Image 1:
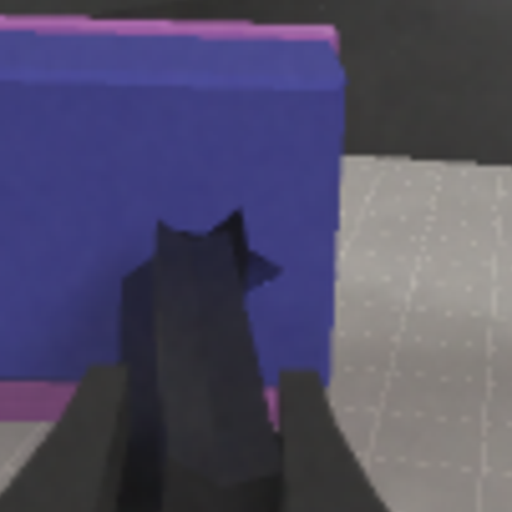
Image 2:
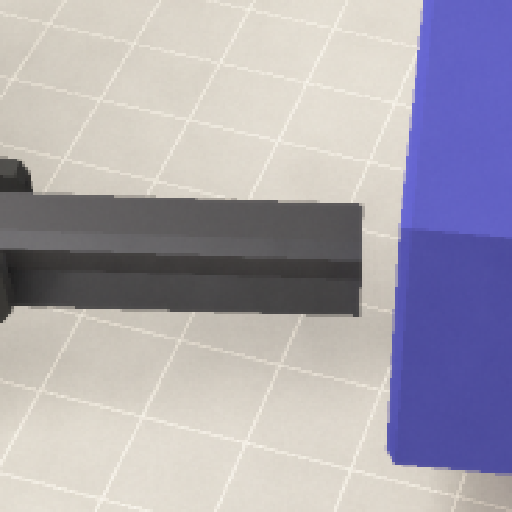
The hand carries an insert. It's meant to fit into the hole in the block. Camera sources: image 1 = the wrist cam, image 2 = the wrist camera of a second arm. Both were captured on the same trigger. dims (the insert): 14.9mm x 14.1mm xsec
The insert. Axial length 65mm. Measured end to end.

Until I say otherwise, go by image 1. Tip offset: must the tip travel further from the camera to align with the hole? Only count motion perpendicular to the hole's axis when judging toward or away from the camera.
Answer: yes
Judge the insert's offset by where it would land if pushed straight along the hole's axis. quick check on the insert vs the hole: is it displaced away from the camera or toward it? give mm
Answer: toward the camera, 1.3 mm
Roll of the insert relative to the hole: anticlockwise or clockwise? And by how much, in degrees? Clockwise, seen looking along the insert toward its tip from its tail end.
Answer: clockwise, 28.4°
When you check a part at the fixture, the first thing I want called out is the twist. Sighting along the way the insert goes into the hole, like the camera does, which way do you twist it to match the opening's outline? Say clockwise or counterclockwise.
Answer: counterclockwise
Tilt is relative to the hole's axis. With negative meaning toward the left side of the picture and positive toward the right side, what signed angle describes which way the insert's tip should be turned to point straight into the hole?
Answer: +4.7°
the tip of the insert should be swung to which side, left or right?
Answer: right
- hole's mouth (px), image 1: (216, 271)
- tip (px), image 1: (182, 271)
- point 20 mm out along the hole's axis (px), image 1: (212, 325)
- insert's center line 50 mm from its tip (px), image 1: (200, 447)
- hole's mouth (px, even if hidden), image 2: (398, 295)
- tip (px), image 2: (361, 261)
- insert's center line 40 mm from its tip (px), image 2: (71, 251)
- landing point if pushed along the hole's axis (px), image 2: (401, 264)
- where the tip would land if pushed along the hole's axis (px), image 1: (185, 258)
